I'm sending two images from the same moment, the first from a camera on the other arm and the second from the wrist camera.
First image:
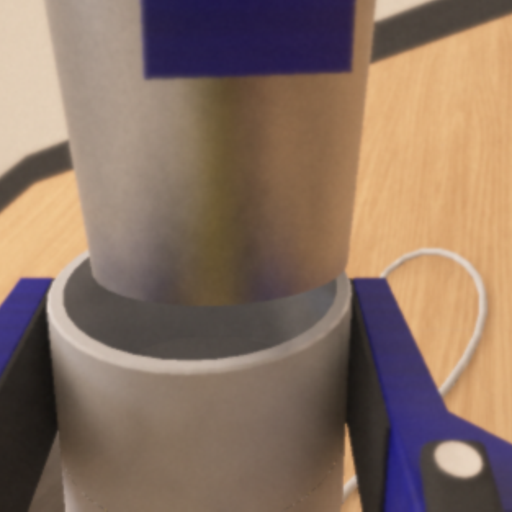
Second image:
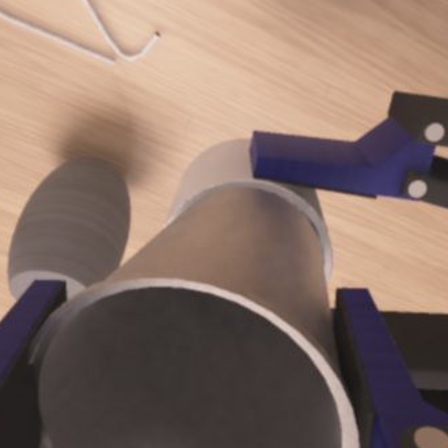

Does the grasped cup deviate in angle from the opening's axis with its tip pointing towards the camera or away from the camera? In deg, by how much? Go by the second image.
0 deg

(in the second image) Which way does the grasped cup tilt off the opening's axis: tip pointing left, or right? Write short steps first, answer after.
Tip at (245, 257)
50 mm back along its center line: (194, 394)
If it were straight, that would be at (242, 398)
The difference has a component of 47.3 px left
At about 5.8 px/mm, that's 47.3 / 5.8 = 8.2 mm
Its back end leans asin(8.2 / 50) = 9° that way, so its tip points right
Answer: Right

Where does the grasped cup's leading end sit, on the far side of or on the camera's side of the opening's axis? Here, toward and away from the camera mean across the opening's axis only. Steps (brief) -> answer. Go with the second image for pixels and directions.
The second image: tip at (245, 257), opening at (244, 262)
The first image: tip at (221, 258), opening at (201, 279)
Let g be the gap along the axis, d the offset away from the second image's camera, and s the offset to the right in the second image
s ≈ 0.0 mm
In the second image it looks -1.1 mm out along the axis: 0.48 g + 0.88 d = -1.1
In the first image it looks 3.0 mm out along the axis: 0.88 g - 0.04 d - 0.47 s = 3.0
Solving: g = 3.3 mm, d = -3.0 mm
Answer: Camera's side
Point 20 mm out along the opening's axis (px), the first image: (199, 157)
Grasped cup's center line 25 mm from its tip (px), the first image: (216, 98)
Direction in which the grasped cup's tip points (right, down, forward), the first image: [0.03, 0.99, 0.10]
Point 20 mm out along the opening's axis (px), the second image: (243, 305)
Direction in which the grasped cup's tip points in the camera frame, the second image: [0.18, -0.29, 0.94]
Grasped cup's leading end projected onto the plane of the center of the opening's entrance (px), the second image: (245, 251)
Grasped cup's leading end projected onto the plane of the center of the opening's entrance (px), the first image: (221, 277)
